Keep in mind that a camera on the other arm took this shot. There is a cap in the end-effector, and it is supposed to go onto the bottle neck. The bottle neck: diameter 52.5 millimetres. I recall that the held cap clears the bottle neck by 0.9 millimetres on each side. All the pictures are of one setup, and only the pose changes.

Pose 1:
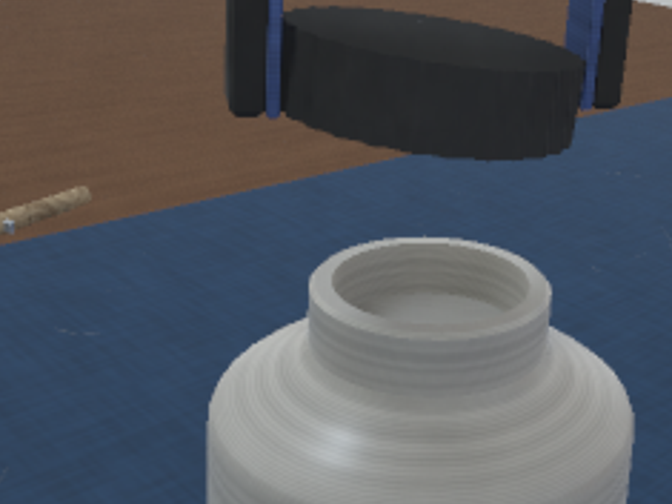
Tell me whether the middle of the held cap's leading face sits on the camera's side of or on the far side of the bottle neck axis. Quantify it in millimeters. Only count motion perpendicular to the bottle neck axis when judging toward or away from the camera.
Camera's side, 16.8 mm
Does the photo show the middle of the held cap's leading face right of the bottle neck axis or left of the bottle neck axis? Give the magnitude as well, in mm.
Left, 3.3 mm
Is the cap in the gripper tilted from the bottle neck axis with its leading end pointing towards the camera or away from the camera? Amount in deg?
Towards, 2°

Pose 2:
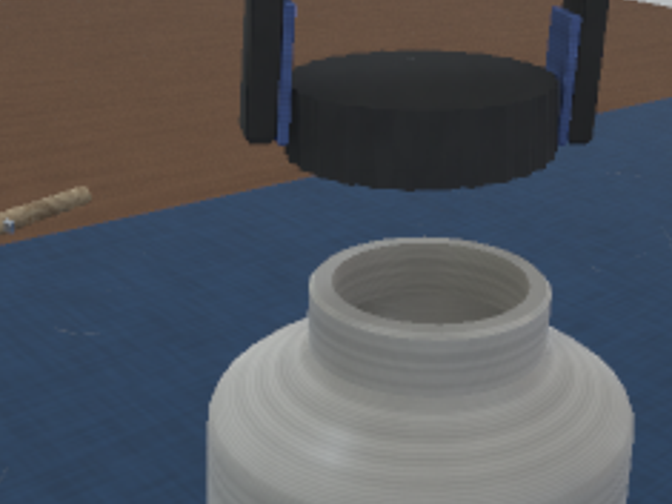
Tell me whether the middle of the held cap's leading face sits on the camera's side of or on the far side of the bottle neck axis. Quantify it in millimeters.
Far side, 5.3 mm
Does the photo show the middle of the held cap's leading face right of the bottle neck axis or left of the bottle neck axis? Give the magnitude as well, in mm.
Left, 3.4 mm
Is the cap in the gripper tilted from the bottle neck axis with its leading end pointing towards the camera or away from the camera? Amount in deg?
0°

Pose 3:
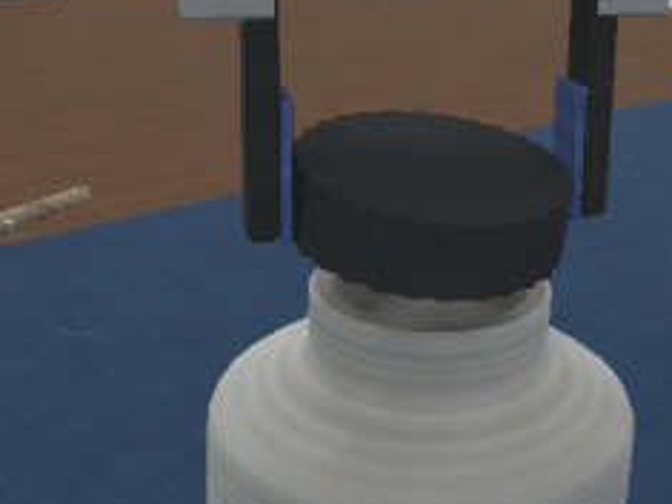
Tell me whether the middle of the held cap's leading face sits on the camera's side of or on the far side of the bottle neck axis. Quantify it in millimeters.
Camera's side, 5.2 mm
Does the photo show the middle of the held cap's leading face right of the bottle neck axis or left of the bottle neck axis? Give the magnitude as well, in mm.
Left, 1.8 mm
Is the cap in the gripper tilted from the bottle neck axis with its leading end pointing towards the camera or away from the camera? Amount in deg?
Away, 5°

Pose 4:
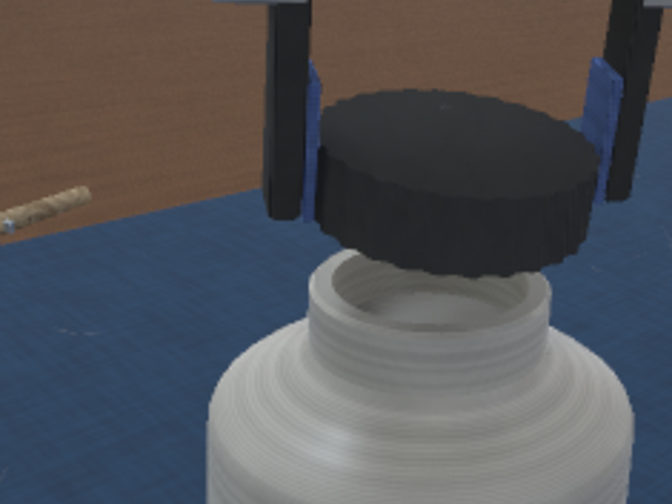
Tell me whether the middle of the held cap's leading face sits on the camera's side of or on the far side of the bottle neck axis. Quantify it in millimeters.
Camera's side, 8.3 mm
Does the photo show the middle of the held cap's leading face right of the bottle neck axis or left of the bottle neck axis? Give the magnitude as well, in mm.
Right, 2.7 mm
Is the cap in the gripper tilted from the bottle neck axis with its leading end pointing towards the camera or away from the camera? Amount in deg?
Away, 5°

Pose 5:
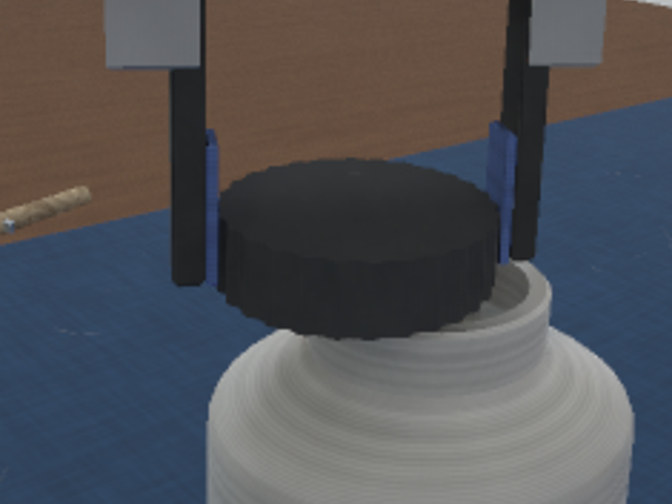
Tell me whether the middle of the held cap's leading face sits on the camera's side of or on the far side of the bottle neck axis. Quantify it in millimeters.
Camera's side, 4.6 mm
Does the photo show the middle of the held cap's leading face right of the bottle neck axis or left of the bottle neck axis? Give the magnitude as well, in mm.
Left, 15.9 mm
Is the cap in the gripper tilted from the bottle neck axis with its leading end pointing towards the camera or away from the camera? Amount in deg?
Away, 2°

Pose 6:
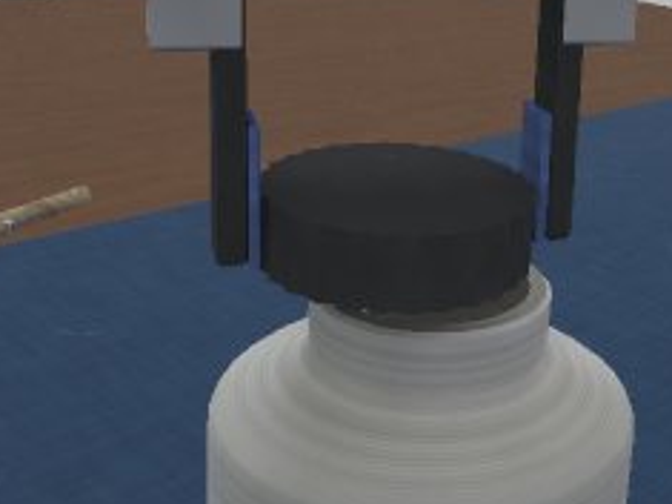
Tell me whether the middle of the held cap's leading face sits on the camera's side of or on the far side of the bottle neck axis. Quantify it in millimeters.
Camera's side, 2.7 mm
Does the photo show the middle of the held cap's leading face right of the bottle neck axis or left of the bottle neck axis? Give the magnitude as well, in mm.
Left, 8.2 mm
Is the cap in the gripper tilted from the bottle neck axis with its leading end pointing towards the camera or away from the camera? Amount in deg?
Away, 1°

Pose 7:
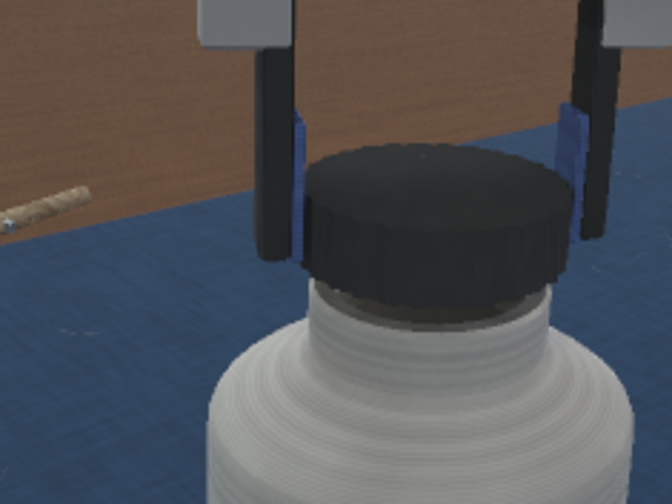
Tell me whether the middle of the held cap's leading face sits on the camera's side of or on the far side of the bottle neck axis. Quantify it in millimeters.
0.0 mm
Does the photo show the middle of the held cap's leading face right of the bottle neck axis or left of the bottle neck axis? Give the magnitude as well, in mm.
0.0 mm
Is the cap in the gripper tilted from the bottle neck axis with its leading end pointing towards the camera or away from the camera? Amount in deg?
0°

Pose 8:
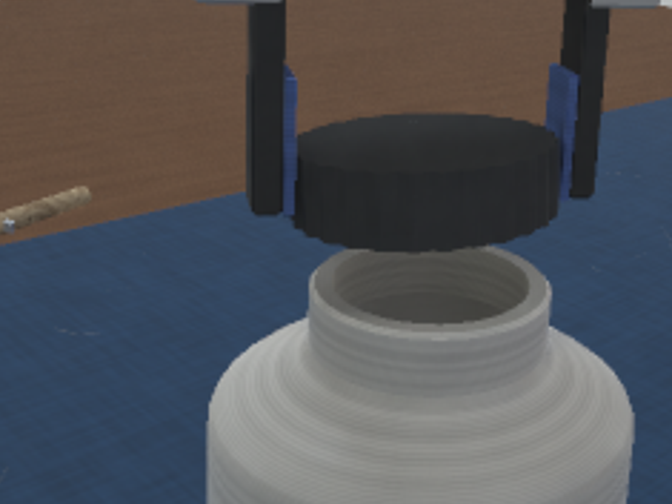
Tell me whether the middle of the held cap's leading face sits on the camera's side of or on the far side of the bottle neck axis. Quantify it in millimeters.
Far side, 4.8 mm
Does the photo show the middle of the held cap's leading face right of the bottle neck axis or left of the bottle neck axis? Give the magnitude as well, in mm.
Left, 2.0 mm
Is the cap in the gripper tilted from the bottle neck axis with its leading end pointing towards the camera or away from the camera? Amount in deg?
Towards, 3°
